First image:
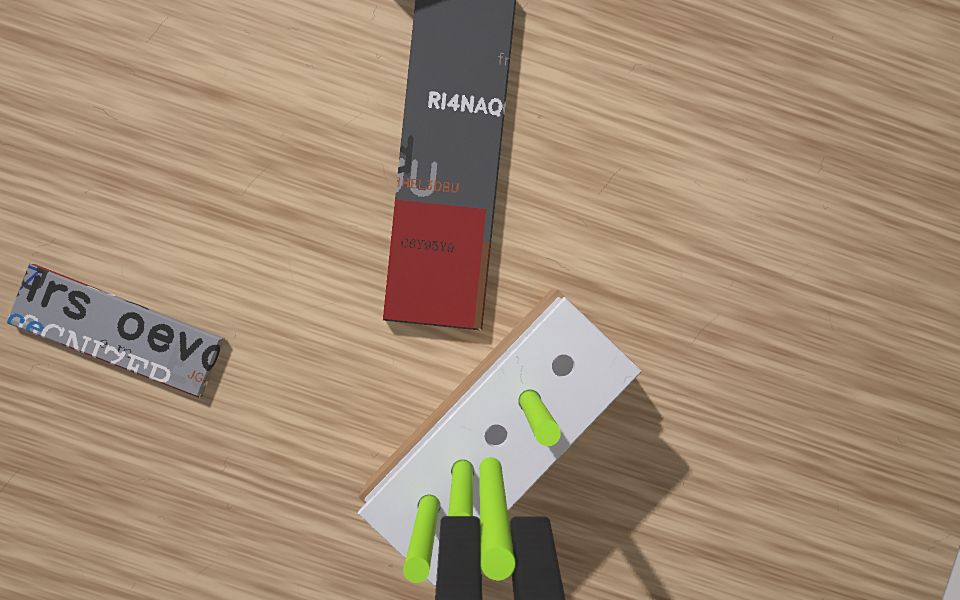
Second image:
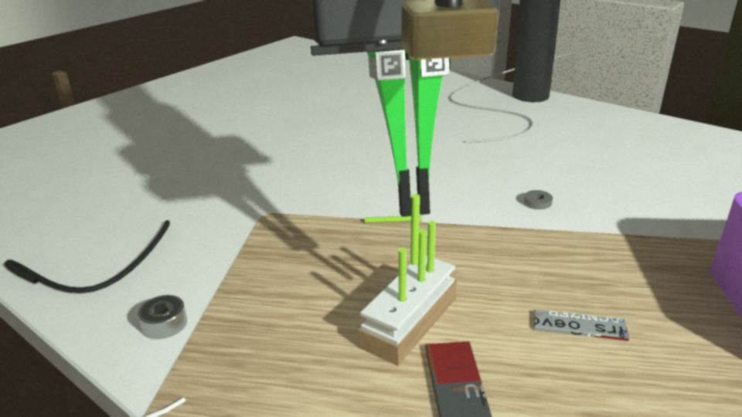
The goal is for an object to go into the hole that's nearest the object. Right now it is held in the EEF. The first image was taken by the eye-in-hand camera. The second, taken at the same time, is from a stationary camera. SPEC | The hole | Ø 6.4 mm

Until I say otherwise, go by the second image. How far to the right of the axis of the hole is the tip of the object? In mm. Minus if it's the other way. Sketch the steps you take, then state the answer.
Leading end at [414, 263], hole at [412, 289]
Gap along the axis ≈ 19.8 mm
Pushed straight in, it lands at [413, 285]
Its miss has a component of 1.8 px to the right
Scale that way ≈ 1.39 px/mm
Offset = 1.8 / 1.39 = 1.3 mm
=> 1.3

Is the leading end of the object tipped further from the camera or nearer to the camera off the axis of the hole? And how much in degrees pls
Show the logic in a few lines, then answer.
If it were straight, the object would be seen about 54° from end-on
It's seen about 56° from end-on
Its tail end leans 56 - 54 = 2° further from the camera, so its leading end points nearer to the camera
=> 2° nearer

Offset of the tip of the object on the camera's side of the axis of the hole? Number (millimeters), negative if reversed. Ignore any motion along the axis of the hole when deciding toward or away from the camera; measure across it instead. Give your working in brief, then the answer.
The second image: leading end at [414, 263], hole at [412, 289]
The first image: leading end at [490, 468], hole at [496, 436]
Let g be the gap along the axis, d the offset away from the second image's camera, and s the offset to the right in the second image
s ≈ 1.3 mm
In the second image it looks 18.1 mm out along the axis: 0.79 g + 0.62 d = 18.1
In the first image it looks 7.4 mm out along the axis: 0.21 g + 0.89 d - 0.4 s = 7.4
Solving: g = 19.5 mm, d = 4.3 mm
=> -4.3
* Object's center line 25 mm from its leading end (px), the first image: [493, 503]
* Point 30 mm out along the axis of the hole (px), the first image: [501, 464]
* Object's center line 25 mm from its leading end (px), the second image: [414, 233]
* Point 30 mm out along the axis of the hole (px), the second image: [412, 254]
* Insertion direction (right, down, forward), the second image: [0.02, 0.86, 0.51]
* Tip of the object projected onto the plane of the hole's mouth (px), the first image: [488, 449]

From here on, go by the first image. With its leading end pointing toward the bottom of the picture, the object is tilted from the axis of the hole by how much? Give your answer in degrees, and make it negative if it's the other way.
-1

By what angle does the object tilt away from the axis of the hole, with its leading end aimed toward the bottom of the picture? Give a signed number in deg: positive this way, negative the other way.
-1
